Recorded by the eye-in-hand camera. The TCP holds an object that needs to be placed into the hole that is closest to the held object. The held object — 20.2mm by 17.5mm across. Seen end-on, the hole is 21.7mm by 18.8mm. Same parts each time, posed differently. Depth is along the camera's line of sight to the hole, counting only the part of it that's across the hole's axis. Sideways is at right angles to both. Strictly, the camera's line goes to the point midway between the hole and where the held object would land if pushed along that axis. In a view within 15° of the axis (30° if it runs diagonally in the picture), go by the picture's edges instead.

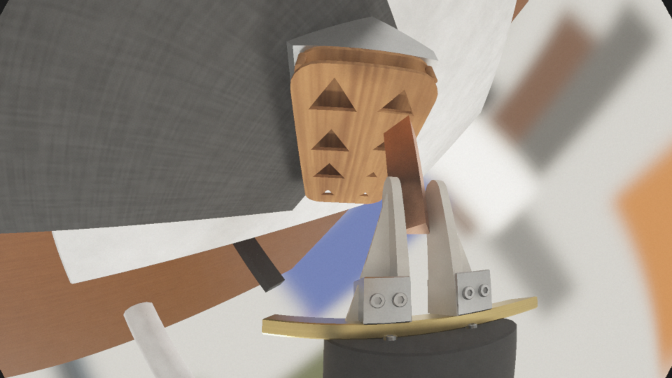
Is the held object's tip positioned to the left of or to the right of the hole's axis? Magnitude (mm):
0.0 mm
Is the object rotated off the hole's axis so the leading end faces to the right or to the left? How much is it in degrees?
0°
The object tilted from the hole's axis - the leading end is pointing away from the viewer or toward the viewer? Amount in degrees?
0°

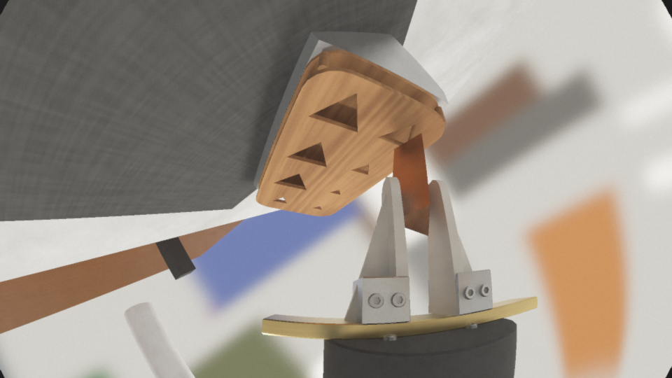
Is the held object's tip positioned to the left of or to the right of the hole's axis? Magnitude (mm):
6.5 mm right
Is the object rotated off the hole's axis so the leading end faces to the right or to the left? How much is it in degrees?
4° right
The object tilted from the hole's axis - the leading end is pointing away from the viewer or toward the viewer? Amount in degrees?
24° away

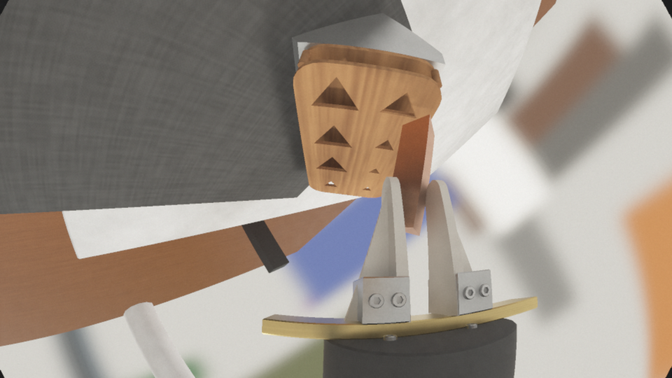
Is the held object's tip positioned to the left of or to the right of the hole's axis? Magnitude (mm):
11.6 mm right
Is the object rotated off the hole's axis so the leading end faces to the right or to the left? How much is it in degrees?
10° right
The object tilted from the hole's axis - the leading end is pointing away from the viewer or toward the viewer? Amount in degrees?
3° toward

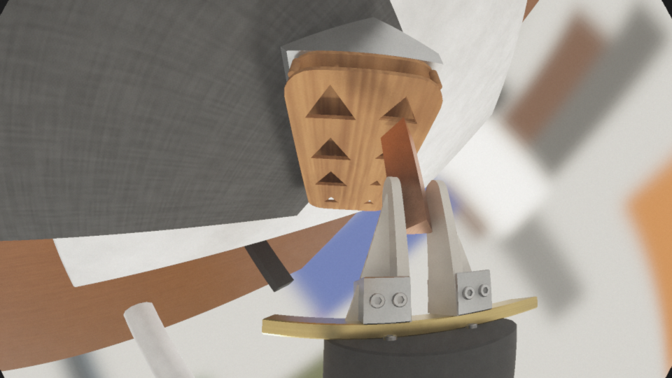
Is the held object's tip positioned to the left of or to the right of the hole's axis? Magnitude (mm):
2.1 mm left
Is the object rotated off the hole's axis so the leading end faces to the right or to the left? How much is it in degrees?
5° left
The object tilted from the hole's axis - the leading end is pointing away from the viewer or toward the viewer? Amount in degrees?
3° away

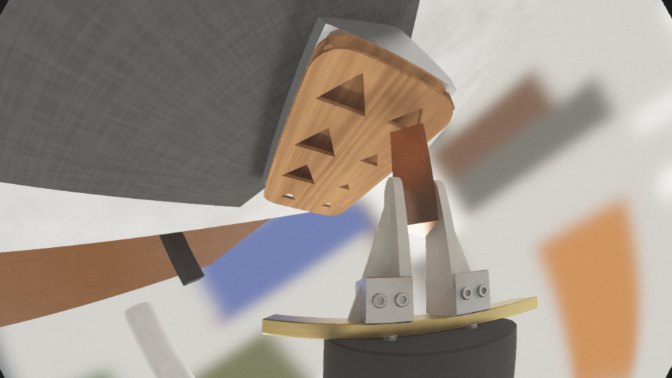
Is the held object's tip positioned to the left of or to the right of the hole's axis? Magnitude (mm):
0.9 mm left
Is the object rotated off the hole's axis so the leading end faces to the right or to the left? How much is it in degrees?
1° right
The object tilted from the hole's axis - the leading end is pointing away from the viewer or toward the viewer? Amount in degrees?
4° away

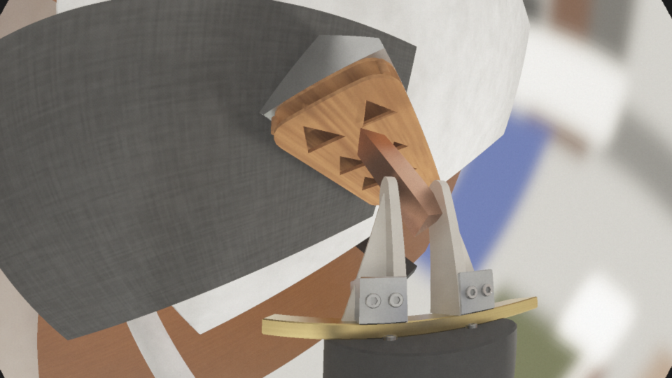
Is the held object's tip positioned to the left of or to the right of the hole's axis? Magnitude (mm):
8.2 mm left
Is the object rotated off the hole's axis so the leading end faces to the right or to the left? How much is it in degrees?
20° left
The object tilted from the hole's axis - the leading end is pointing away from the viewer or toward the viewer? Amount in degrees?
6° away

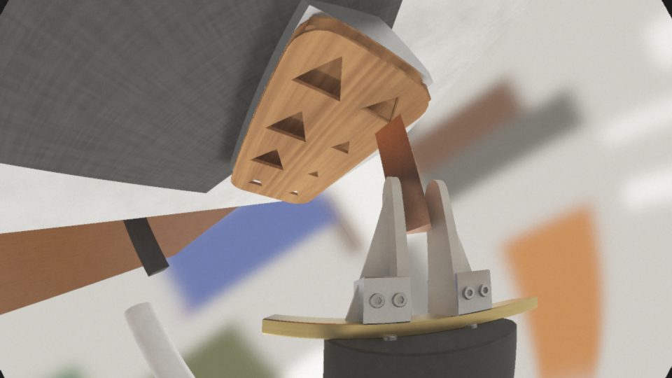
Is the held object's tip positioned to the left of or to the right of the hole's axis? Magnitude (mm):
4.6 mm right
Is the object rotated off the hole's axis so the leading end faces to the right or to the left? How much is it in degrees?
6° left
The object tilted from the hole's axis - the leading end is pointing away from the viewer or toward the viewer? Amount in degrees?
5° toward

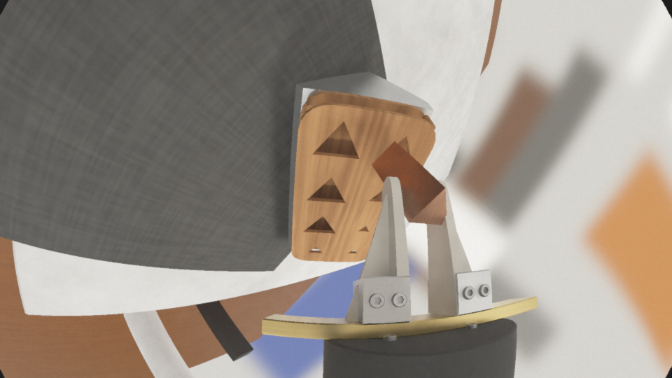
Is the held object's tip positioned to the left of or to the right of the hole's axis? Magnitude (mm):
7.3 mm left
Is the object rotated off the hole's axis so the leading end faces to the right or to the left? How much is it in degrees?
12° left
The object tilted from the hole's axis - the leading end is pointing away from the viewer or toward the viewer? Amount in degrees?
15° away
